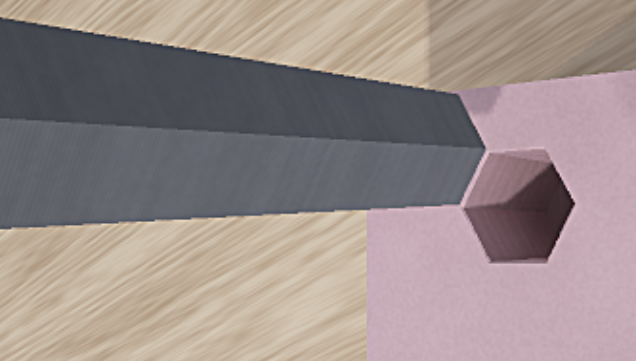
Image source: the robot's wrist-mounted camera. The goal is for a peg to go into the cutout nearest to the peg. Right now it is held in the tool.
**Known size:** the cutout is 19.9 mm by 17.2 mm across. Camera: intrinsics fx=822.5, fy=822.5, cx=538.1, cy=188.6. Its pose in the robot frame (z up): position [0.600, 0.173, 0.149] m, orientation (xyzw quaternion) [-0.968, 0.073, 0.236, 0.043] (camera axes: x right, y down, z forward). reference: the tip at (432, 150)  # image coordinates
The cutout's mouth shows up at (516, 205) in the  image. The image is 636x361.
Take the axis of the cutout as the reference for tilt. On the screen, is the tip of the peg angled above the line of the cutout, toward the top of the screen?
Yes

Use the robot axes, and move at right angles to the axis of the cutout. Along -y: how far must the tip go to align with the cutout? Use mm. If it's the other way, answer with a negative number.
7

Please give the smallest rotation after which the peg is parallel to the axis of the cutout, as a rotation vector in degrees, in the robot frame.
[-4, 0, 0]

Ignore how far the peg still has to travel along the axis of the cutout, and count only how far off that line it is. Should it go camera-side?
Yes.

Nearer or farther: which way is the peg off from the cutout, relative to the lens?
Farther

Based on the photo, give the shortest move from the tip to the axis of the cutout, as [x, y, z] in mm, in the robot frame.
[1.5, -7.3, 0.0]
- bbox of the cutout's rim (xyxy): [465, 148, 570, 261]
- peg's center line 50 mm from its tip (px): (85, 131)
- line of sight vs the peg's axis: 34°
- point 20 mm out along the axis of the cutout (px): (443, 200)
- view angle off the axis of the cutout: 29°
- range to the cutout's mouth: 12.8 cm
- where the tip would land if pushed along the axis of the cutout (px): (502, 161)
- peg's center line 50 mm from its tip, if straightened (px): (82, 95)
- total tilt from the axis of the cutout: 4°
